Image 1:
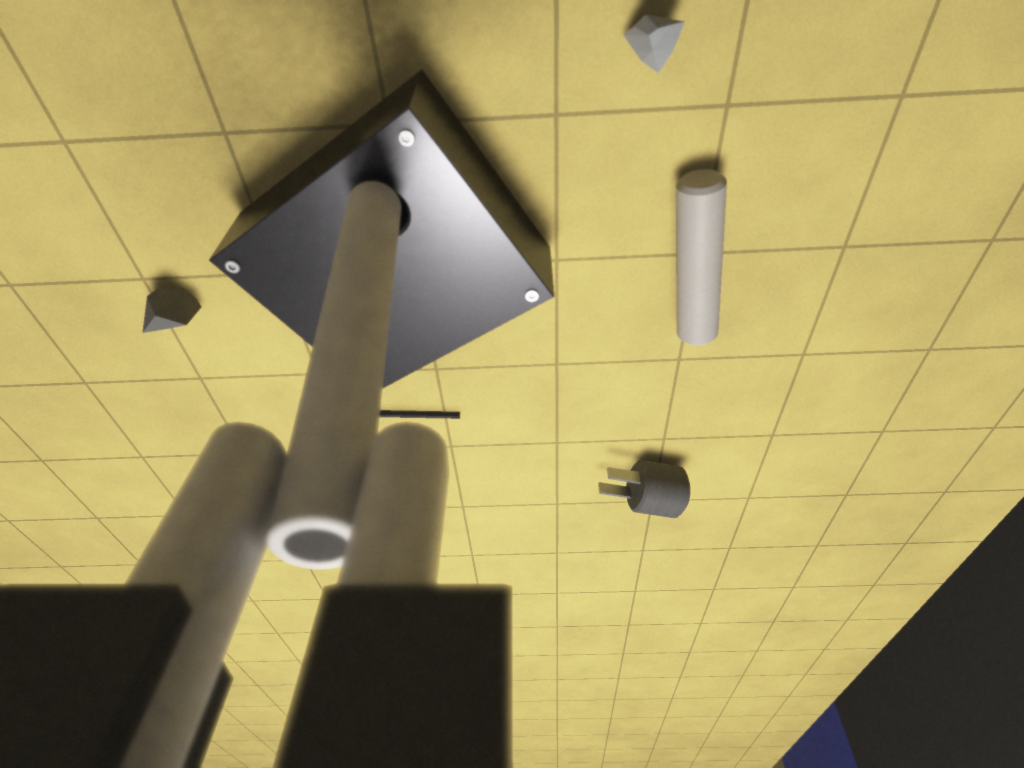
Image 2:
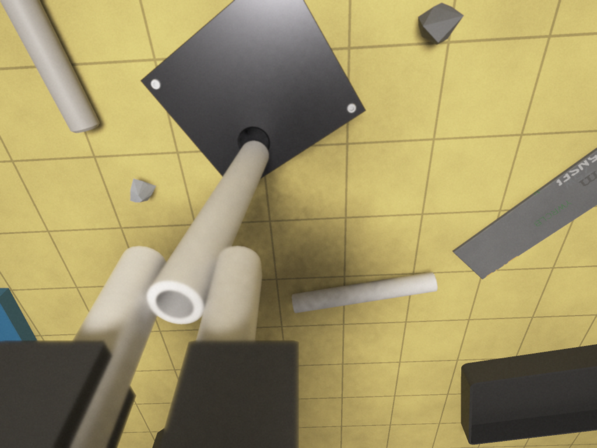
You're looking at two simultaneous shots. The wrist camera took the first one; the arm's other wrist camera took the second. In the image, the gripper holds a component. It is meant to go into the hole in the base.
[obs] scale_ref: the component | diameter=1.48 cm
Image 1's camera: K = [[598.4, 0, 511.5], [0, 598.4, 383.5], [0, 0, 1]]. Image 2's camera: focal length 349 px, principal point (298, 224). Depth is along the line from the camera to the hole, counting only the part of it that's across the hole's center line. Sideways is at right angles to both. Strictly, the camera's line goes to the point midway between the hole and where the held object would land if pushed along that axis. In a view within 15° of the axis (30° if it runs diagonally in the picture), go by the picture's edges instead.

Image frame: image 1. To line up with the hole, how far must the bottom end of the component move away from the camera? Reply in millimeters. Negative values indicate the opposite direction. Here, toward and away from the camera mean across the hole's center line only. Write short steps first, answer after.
Image 1: tip at (374, 206), hole at (382, 213)
Image 2: tip at (254, 154), hole at (253, 142)
Let g be the gap along the axis, d the offset away from image 1's camera, and s the offset to the right in image 1
s ≈ -2.6 mm
In image 1 it looks -1.2 mm out along the axis: 0.51 g + 0.86 d + 0.01 s = -1.2
In image 2 it looks 5.6 mm out along the axis: 0.34 g - 0.94 d - 0.05 s = 5.6
Solving: g = 4.7 mm, d = -4.1 mm
Final answer: 4.1

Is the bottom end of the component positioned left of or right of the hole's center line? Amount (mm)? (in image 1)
left, 2.6 mm
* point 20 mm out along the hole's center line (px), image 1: (370, 249)
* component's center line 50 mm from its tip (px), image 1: (356, 313)
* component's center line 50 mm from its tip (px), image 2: (231, 198)
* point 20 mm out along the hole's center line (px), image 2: (249, 156)
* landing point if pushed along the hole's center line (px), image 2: (255, 151)
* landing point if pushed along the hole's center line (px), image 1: (377, 198)

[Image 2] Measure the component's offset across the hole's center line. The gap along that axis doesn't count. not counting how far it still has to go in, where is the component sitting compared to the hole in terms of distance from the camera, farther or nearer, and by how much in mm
farther, 4.3 mm

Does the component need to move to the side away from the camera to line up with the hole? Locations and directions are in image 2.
No
